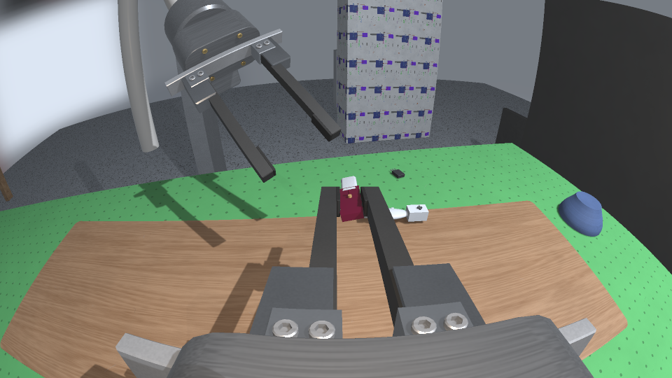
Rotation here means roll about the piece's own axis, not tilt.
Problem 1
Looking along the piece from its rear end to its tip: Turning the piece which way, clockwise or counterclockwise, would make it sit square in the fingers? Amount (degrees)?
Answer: Clockwise, 11.9 deg

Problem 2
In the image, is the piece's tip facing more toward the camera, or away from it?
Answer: Away
